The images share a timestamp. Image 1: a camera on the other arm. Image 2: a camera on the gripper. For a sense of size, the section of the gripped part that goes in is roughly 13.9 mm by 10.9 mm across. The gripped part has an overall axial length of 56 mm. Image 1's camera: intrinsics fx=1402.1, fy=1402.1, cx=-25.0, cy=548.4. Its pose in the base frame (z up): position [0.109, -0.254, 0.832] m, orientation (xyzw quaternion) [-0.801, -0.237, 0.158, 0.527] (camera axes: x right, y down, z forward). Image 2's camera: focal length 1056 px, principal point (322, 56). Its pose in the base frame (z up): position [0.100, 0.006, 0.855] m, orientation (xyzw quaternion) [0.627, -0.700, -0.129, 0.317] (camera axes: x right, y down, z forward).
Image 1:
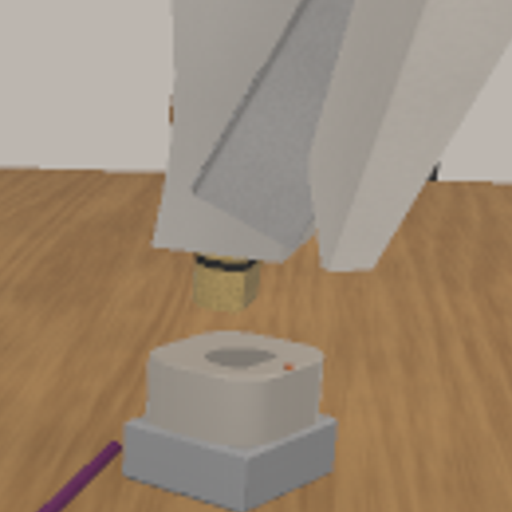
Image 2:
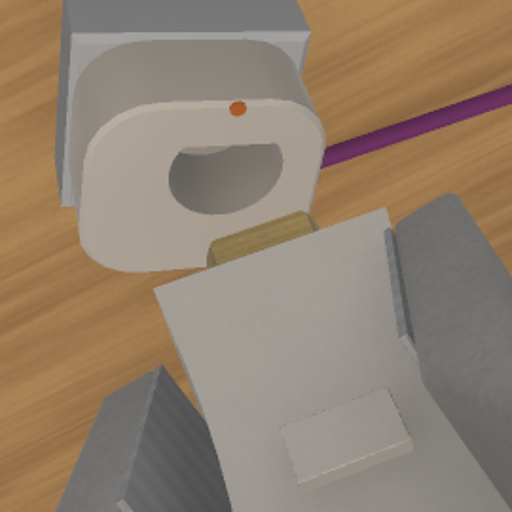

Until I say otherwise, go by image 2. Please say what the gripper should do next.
Tilt the gripped part's back end 2° away from the viewer, pivoting on its tip. Turn it 19° clockwise, as seen from its back end. Shift the gripped part 1 mm to the left and 3 mm toward the viewer. Then guide it straight in.
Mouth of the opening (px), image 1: (243, 358)
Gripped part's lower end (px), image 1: (228, 302)
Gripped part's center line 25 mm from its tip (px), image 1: (242, 166)
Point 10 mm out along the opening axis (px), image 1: (247, 306)
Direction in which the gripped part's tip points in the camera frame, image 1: [-0.02, 0.90, 0.44]
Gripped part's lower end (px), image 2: (263, 247)
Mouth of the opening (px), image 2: (226, 171)
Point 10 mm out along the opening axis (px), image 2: (244, 228)
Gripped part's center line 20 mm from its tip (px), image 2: (313, 380)
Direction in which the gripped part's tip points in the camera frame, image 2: [-0.31, -0.54, 0.78]
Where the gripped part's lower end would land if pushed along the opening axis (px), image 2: (242, 186)
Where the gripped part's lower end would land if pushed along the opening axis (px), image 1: (225, 358)

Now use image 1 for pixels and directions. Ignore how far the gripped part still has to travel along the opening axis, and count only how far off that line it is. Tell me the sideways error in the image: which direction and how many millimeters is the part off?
Left, 3 mm

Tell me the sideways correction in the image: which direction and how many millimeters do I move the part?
Right, 3 mm
